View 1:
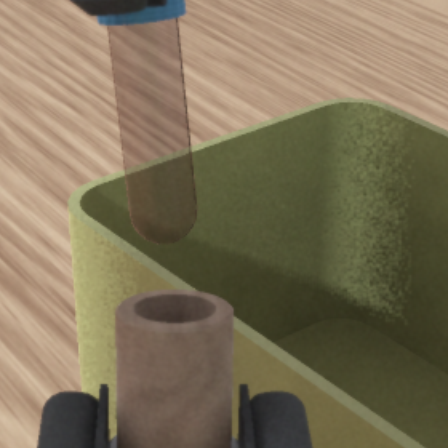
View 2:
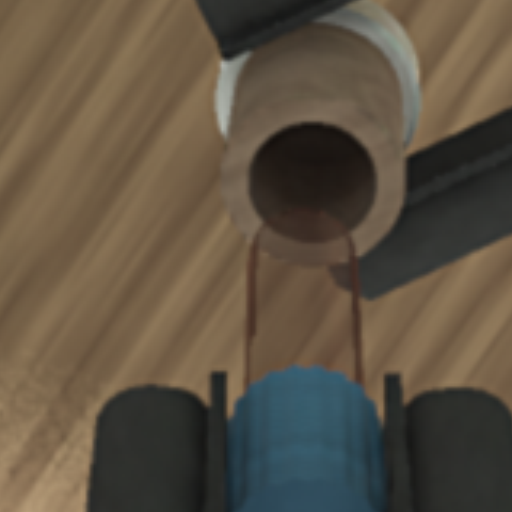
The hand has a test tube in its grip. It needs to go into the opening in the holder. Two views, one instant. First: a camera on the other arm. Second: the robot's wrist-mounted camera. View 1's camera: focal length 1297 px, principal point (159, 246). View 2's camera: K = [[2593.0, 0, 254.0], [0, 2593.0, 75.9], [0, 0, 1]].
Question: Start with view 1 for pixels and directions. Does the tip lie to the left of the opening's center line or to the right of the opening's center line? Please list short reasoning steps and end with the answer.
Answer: Tip at (167, 242), opening at (174, 308)
Gap along the axis ≈ 8.6 mm
Pushed straight in, it lands at (166, 305)
Its miss has a component of 7.7 px left
Scale that way ≈ 7.75 px/mm
Offset = 7.7 / 7.75 = 1.0 mm
Answer: Left

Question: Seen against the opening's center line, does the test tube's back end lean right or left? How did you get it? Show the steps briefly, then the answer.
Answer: Tip at (167, 242)
20 mm back along its center line: (149, 87)
If it were straight, that would be at (167, 86)
The difference has a component of 17.6 px left
At about 8.14 px/mm, that's 17.6 / 8.14 = 2.2 mm
Its back end leans asin(2.2 / 20) = 6° that way, so its tip points right
Answer: Left

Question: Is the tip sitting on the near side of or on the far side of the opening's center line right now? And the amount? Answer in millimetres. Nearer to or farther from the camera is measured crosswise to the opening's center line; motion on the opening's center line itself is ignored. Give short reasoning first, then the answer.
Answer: View 1: tip at (167, 242), opening at (174, 308)
View 2: tip at (302, 237), opening at (312, 182)
Let g be the gap along the axis, d the offset away from view 1's camera, and s the offset to the right in view 1
s ≈ -1.0 mm
In view 1 it looks 8.4 mm out along the axis: 0.94 g + 0.35 d = 8.4
In view 2 it looks -0.5 mm across the axis (right is positive): -0.88 d - 0.47 s = -0.5
Solving: g = 8.5 mm, d = 1.1 mm
Answer: 1.1 mm to the far side
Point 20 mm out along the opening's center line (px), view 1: (175, 156)
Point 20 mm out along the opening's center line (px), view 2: (305, 278)
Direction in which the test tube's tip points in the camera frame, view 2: [0.01, -0.42, 0.91]
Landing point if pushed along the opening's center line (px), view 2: (305, 198)

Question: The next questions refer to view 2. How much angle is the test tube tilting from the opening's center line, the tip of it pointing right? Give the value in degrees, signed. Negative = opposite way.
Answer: -2

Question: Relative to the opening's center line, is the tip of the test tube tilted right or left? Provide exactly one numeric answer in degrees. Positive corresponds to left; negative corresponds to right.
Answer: 2
